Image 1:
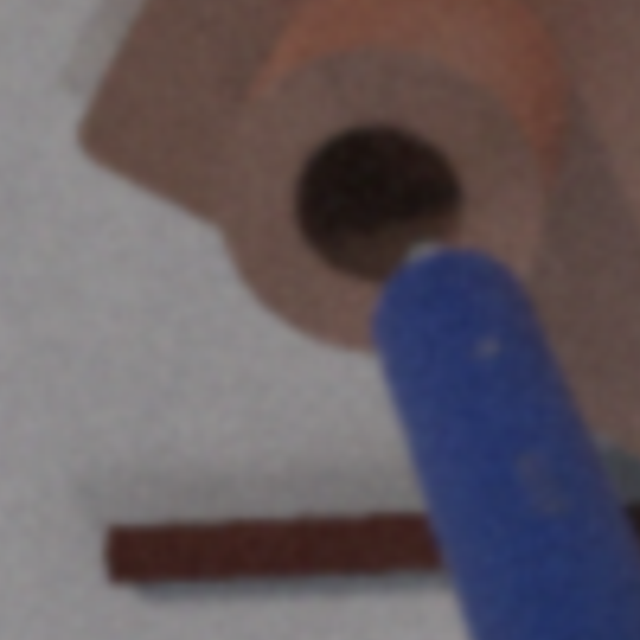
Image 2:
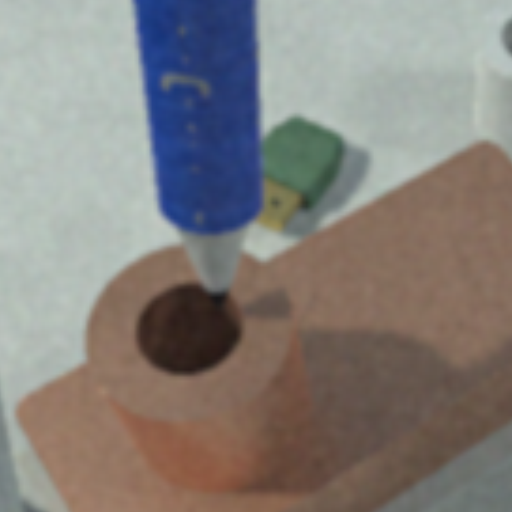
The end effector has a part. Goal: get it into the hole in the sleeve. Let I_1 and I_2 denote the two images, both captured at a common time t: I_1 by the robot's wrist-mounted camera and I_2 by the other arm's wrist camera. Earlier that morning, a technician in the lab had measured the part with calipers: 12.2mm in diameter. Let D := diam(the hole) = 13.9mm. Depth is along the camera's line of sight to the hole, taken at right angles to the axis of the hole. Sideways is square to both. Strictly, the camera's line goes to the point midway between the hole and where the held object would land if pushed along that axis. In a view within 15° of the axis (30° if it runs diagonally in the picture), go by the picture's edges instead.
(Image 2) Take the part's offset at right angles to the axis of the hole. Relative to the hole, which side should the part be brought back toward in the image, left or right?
Left
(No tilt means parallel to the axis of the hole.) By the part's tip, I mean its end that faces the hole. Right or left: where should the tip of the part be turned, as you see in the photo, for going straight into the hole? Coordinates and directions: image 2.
right
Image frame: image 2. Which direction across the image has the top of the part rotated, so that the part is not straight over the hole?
Right
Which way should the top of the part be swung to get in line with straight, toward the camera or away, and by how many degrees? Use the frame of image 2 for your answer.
Toward the camera, 11.1°
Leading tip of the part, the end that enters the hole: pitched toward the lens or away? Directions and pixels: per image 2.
Toward the lens
